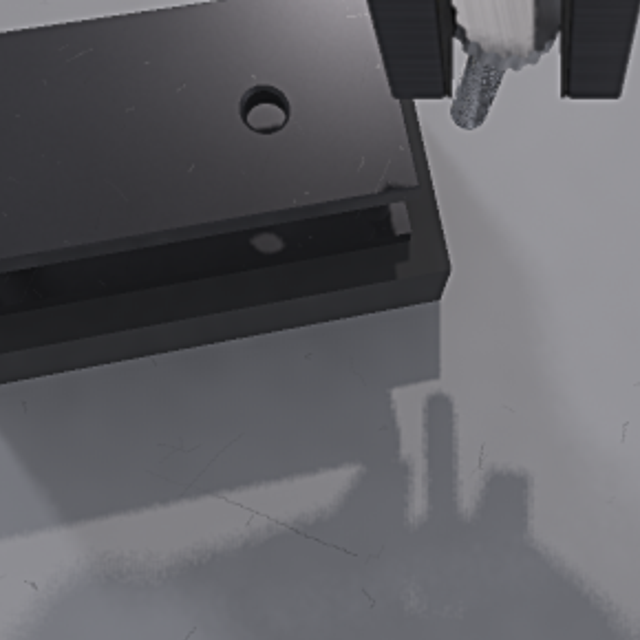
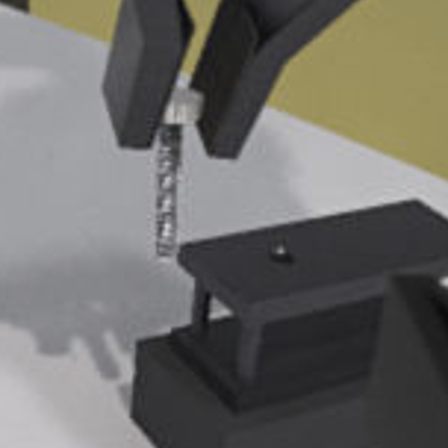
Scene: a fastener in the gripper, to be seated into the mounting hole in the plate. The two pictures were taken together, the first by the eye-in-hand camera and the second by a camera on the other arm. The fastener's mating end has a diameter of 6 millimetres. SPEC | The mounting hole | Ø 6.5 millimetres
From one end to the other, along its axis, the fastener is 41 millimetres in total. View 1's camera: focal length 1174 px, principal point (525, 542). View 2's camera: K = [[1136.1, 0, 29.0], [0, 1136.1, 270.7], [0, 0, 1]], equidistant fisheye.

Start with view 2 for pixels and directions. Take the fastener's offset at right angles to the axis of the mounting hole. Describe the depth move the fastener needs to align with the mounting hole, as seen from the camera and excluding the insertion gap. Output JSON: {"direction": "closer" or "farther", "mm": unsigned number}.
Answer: {"direction": "farther", "mm": 12.4}

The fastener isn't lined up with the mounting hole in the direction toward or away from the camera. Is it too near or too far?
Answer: Too near

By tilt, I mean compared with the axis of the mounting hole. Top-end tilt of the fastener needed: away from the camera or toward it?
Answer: The top end needs tilting 1.9° toward the camera.

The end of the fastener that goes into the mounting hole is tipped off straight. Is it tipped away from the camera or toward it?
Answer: toward

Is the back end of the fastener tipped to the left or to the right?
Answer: left

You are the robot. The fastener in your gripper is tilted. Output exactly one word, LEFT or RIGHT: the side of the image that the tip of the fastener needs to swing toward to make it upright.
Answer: LEFT

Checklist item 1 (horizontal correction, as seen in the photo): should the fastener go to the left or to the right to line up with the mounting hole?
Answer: Right

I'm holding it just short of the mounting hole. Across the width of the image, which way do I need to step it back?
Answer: To the right.
